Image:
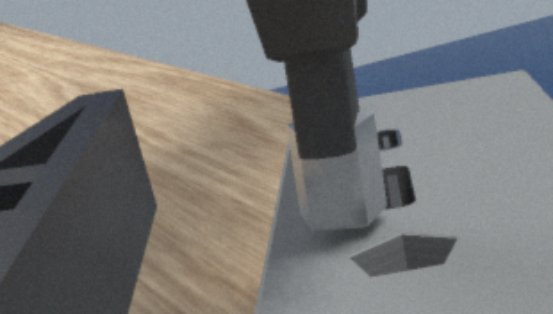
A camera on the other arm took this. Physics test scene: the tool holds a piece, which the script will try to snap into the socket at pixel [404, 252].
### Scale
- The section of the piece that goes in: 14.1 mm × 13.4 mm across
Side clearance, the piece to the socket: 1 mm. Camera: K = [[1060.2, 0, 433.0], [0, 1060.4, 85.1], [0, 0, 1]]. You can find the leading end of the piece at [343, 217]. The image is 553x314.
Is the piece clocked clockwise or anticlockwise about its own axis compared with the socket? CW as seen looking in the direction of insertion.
Clockwise
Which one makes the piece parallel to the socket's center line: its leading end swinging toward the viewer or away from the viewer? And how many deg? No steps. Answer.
0 degrees
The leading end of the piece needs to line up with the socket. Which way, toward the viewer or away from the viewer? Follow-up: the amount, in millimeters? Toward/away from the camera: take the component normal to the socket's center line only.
Toward, 14 mm
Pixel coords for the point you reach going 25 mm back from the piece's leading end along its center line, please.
[320, 65]
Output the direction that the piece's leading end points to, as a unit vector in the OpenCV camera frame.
[0.13, 0.97, 0.20]
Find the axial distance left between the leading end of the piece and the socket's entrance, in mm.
2 mm
